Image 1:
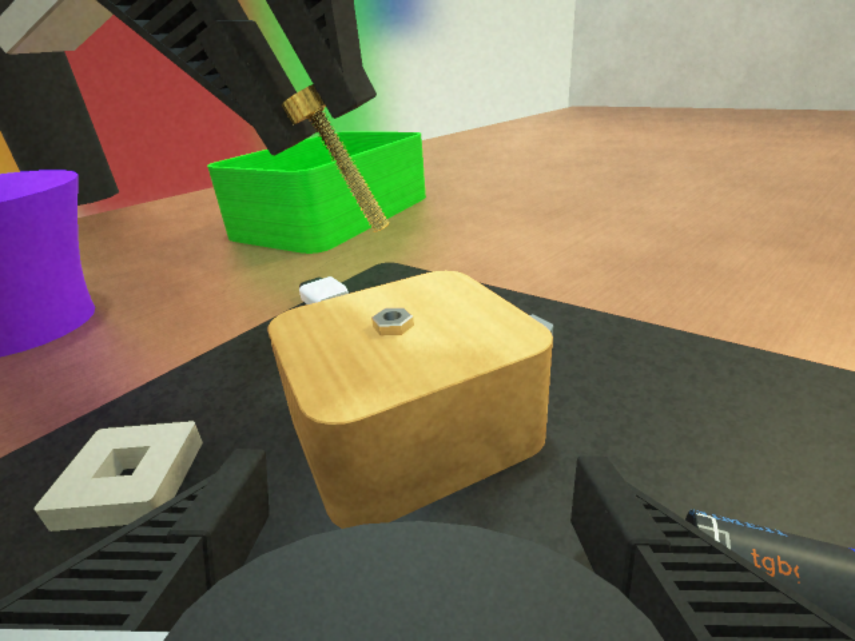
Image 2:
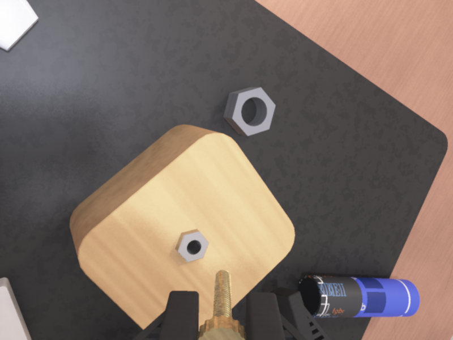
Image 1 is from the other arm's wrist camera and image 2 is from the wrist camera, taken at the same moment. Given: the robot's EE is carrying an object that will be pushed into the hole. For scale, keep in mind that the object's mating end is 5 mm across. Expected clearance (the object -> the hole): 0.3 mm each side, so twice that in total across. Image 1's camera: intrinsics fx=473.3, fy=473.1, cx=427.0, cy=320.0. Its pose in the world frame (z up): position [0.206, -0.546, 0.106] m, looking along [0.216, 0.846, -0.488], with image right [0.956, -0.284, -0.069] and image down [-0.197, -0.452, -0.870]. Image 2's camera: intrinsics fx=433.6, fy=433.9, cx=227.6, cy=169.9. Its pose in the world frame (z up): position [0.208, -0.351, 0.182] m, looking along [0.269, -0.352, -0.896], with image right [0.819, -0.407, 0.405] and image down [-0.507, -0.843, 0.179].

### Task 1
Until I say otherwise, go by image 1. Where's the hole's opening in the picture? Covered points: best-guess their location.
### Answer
[392, 315]

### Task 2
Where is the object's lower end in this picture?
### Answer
[381, 227]

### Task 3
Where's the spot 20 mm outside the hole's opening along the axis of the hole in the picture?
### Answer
[384, 251]

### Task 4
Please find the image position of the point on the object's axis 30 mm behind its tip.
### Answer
[318, 119]

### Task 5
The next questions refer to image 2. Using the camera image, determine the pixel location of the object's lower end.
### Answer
[223, 276]

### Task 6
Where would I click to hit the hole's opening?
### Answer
[194, 247]

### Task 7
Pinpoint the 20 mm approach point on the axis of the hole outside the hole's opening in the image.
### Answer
[214, 268]

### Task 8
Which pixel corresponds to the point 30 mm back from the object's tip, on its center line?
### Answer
[221, 333]

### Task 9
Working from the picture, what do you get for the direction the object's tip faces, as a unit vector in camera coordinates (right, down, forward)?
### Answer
[0.00, -0.22, 0.97]

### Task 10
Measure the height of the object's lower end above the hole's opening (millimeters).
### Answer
27 mm

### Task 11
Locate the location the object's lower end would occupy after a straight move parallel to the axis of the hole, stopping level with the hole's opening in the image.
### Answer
[194, 247]

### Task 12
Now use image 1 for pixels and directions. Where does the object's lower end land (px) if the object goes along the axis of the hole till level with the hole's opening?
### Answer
[392, 315]

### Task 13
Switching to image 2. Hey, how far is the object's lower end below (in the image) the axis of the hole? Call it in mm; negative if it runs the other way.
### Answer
0

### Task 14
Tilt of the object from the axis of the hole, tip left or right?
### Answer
Right
